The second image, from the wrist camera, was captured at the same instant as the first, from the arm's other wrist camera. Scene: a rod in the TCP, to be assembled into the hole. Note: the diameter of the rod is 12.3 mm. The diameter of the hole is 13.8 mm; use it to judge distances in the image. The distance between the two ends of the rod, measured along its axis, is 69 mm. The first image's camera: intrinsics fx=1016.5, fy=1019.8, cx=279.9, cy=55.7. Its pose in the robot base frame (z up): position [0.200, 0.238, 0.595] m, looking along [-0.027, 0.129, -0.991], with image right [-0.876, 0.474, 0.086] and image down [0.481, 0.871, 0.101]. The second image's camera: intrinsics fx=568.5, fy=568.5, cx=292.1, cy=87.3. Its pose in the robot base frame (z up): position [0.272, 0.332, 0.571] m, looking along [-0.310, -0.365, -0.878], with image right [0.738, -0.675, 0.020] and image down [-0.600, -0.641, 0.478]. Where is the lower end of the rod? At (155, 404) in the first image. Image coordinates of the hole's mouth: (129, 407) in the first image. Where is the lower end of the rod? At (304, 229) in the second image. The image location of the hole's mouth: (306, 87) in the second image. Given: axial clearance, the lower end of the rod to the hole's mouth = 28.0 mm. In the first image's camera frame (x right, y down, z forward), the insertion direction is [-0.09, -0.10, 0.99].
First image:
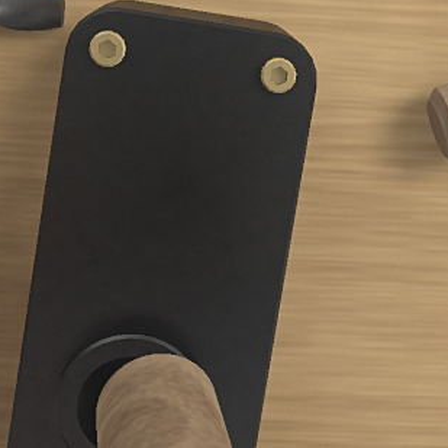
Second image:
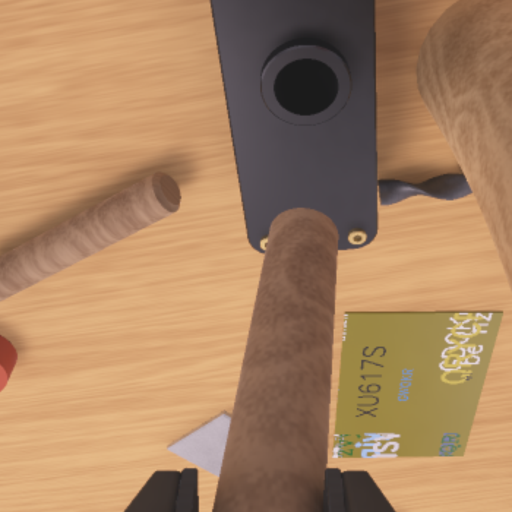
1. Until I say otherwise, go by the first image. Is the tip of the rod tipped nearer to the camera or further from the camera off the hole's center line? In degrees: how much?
nearer, 1.6°
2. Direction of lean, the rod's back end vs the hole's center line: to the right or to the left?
right
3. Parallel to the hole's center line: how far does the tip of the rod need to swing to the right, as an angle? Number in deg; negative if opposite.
7.0
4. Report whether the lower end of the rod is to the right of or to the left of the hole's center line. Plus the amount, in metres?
right, 0.0030 m
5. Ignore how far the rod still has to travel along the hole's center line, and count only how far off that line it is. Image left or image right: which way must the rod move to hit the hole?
Image left
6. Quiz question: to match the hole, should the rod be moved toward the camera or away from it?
Away from it
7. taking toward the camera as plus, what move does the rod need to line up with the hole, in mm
-13.5 mm
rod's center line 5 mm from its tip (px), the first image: (160, 427)
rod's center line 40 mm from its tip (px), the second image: (275, 459)
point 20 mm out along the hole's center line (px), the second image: (310, 140)
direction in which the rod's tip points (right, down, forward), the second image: [0.11, -0.47, 0.88]
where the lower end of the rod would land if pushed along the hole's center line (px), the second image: (299, 142)
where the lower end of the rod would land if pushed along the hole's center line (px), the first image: (163, 310)
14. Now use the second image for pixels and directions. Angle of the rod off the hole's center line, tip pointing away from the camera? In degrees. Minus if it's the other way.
1.2
